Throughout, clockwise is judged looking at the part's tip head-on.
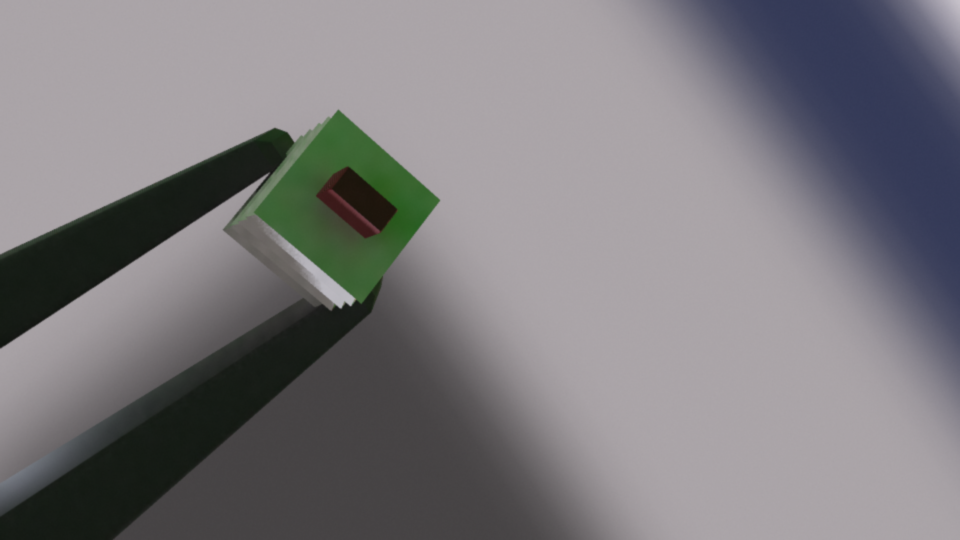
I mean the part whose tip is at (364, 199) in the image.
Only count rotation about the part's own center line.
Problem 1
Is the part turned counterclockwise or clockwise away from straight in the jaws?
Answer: counterclockwise

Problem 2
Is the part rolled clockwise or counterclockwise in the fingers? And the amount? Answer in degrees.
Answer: counterclockwise, 15.8°
